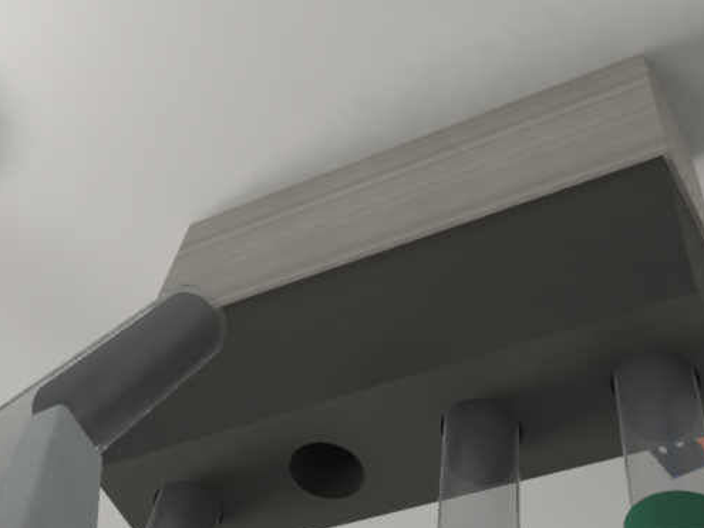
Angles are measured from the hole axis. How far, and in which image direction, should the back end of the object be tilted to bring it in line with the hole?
17° to the right
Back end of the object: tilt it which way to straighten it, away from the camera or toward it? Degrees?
Away from the camera, 12°
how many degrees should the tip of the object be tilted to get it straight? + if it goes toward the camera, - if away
+12°
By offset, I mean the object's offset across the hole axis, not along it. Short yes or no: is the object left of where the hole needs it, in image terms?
Yes
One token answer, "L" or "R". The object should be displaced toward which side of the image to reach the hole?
R
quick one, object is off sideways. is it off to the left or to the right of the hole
to the left
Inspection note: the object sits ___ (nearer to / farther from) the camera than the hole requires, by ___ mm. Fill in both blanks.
Nearer to, 32.7 mm
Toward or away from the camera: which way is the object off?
Toward the camera
